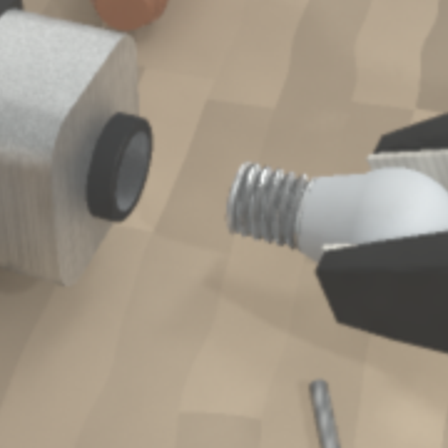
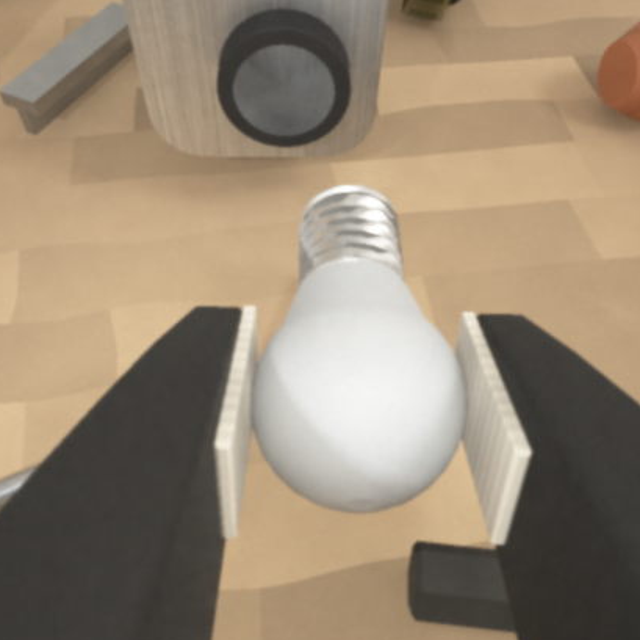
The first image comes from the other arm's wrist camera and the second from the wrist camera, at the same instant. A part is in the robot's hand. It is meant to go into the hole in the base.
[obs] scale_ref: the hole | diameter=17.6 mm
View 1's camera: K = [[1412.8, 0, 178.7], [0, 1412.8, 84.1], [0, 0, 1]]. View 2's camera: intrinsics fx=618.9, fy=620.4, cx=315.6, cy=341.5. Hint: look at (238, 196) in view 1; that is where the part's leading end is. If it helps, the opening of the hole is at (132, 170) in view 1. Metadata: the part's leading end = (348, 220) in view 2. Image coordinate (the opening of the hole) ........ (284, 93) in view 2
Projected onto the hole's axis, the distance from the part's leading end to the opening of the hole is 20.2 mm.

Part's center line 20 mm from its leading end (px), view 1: (324, 218)
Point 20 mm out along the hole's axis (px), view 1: (219, 193)
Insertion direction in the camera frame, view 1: [-0.93, -0.22, 0.30]
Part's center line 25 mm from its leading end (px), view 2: (354, 339)
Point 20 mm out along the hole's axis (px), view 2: (282, 170)
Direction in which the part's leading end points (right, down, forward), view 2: [0.00, -0.81, 0.58]
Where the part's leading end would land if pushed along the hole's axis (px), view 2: (343, 144)
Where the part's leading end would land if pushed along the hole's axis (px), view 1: (153, 174)
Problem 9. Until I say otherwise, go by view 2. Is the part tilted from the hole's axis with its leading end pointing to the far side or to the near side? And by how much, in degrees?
1° to the far side
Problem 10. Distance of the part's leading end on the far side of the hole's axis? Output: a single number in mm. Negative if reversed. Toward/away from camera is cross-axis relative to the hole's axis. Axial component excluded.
11
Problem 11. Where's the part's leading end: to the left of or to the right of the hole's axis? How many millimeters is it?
10 mm right
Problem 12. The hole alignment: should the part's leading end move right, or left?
Left
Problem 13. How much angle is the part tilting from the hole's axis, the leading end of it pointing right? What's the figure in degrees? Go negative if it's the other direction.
1
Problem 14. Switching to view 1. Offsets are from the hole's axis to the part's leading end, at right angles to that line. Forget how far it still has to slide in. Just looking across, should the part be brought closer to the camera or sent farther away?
closer
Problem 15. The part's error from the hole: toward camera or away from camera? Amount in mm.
Away from camera, 15 mm.
